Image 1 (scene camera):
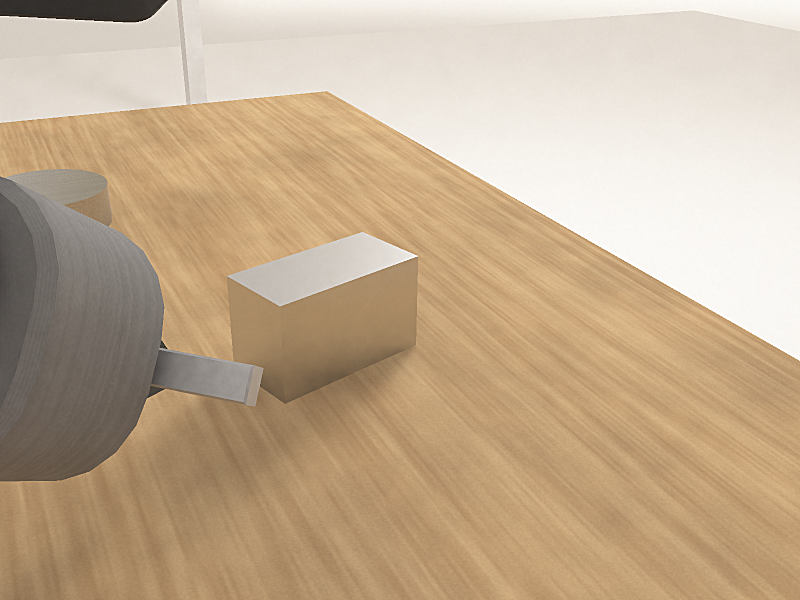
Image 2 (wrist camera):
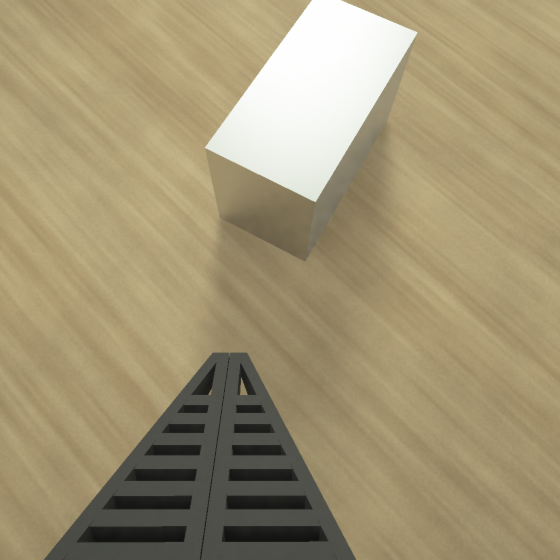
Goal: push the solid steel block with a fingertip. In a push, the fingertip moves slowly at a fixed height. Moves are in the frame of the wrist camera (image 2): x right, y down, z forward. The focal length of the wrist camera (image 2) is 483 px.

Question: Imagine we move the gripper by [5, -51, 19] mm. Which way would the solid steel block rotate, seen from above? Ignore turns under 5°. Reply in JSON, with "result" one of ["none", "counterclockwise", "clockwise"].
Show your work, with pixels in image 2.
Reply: The push goes from [230, 358] to [254, 165].
In image 2, it goes mostly up.
The center of mass is at [311, 131]. Projected to the push's height, it's at [314, 108].
The push's line passes left of the center of mass.
Pushing up, left of the center of mass, turns it clockwise.
Answer: {"result": "clockwise"}

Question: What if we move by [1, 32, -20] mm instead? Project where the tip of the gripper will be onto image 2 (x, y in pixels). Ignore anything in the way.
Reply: [227, 535]

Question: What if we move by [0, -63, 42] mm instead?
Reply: [243, 145]

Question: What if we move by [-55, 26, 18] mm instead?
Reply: [41, 442]

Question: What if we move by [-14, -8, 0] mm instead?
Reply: [173, 327]

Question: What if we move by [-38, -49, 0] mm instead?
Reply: [71, 155]

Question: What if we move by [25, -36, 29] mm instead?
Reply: [321, 224]
